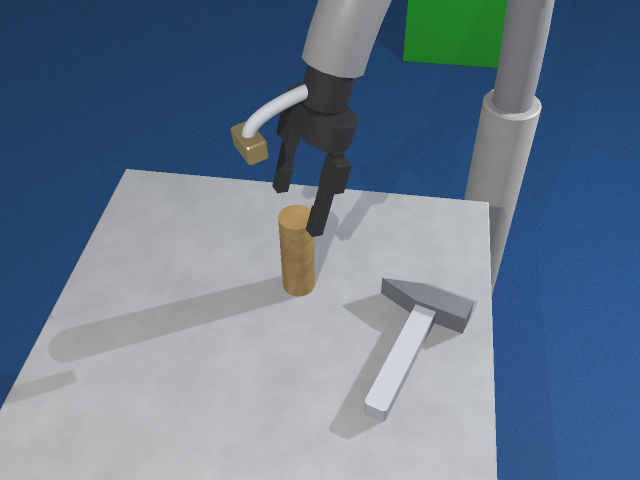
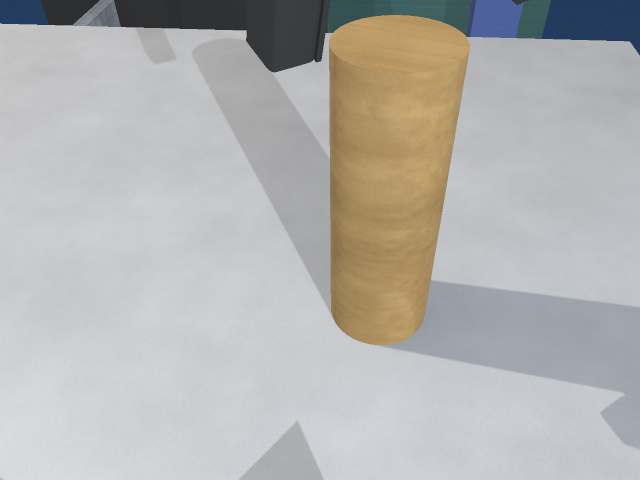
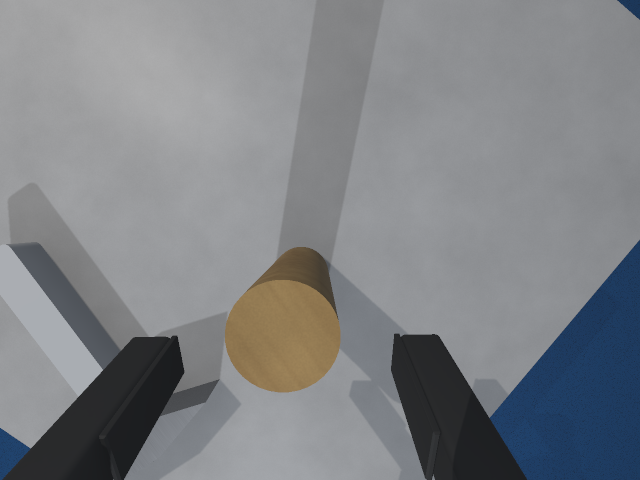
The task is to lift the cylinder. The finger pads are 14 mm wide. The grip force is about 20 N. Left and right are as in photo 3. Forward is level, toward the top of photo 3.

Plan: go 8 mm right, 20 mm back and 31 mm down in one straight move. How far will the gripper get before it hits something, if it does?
All the way
